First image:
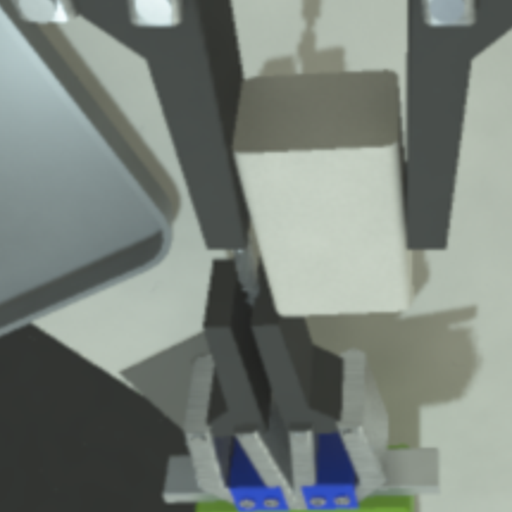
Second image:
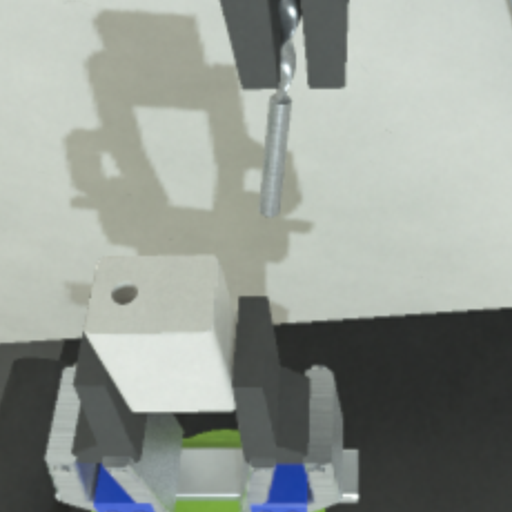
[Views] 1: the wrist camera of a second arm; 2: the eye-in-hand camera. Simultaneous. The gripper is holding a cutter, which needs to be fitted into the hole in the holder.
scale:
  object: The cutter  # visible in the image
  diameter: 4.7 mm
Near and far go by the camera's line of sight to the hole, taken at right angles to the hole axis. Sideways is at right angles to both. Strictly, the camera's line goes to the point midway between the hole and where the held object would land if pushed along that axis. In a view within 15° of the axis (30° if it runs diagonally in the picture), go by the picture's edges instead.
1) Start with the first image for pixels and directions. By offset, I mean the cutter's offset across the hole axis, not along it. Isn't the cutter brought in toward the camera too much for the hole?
No
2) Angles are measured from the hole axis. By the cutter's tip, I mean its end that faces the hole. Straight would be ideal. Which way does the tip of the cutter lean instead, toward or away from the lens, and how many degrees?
Toward the lens, 24°
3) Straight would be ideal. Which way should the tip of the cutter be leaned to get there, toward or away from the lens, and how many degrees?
Away from the lens, 24°
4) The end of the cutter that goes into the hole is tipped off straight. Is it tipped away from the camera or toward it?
toward
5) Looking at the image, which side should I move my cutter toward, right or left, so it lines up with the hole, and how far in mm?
Right, 26.1 mm
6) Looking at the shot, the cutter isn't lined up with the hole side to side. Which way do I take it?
Right
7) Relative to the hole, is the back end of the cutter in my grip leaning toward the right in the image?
No
